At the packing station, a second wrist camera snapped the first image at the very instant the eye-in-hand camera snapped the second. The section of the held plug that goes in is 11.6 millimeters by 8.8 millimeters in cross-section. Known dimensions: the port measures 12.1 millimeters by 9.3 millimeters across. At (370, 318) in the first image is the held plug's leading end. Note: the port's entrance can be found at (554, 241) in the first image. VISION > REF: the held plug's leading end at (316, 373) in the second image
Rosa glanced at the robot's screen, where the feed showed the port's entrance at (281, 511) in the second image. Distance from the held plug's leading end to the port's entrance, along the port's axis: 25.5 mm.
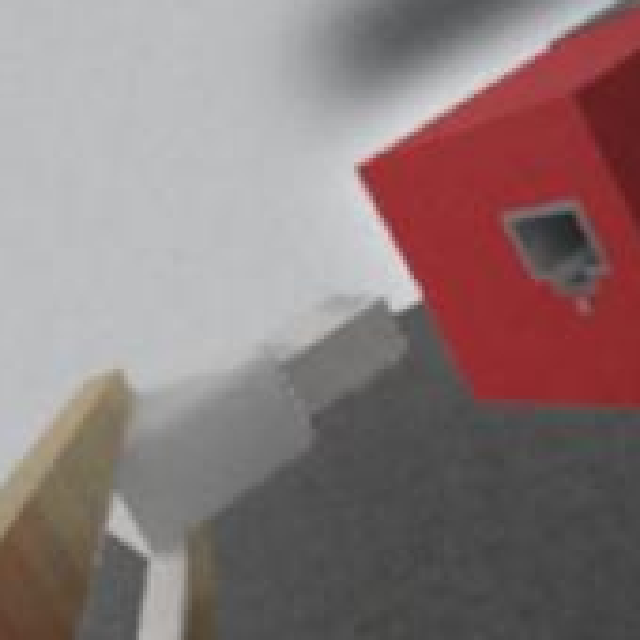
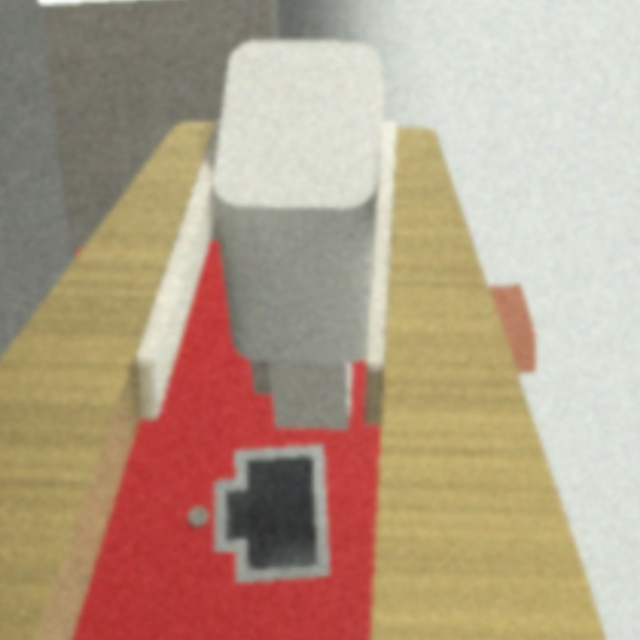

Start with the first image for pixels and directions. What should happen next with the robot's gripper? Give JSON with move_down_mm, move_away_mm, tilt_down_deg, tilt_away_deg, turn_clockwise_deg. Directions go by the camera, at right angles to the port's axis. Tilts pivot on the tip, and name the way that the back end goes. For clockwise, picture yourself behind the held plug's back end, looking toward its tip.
{"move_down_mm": 4.6, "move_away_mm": 0.4, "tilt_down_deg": 0, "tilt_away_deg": -1, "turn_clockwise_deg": -6}
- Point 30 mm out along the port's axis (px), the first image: (362, 374)
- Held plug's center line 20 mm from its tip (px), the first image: (226, 414)
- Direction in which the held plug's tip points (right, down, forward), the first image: [0.80, -0.51, 0.30]
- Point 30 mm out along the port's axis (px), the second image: (264, 358)
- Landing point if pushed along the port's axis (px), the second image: (324, 501)
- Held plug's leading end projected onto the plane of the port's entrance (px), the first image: (533, 209)
